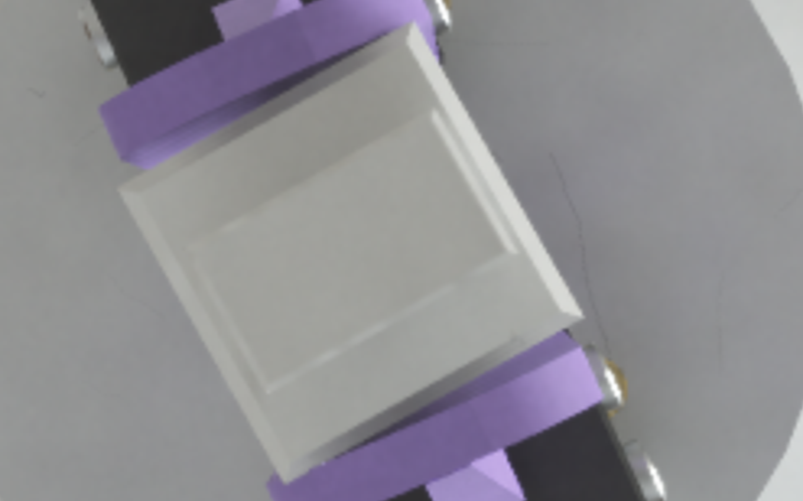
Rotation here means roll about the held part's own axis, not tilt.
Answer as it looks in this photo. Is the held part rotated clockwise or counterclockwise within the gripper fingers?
counterclockwise

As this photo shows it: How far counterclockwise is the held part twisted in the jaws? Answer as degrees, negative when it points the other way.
5

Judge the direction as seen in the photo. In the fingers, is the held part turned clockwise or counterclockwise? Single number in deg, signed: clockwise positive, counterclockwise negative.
-5

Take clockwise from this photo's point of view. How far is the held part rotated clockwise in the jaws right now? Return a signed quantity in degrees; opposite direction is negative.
-5
